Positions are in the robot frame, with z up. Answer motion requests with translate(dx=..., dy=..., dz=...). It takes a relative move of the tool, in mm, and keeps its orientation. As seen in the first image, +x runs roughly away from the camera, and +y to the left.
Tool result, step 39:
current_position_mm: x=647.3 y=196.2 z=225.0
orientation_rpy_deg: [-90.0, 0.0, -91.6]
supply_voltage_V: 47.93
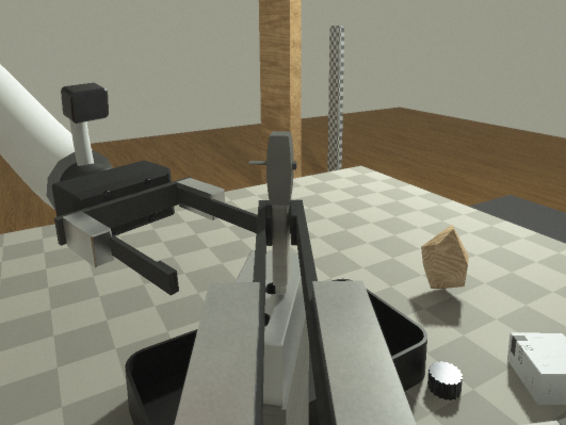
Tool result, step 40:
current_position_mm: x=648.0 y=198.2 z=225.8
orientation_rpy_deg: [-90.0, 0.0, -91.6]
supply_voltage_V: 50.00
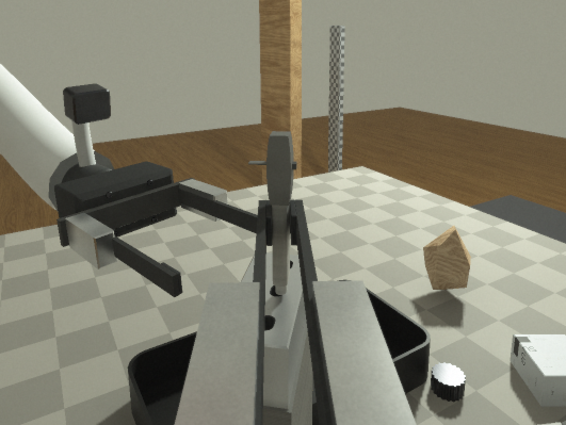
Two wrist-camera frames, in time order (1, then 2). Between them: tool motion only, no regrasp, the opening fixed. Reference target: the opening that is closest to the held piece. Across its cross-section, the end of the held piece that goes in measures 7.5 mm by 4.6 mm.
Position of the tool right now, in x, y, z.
x=648.0 y=198.2 z=225.8

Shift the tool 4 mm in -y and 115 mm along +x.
translate(dx=115.0, dy=-4.0, dz=0.0)

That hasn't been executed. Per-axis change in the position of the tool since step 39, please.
x=0.7 y=2.0 z=0.8
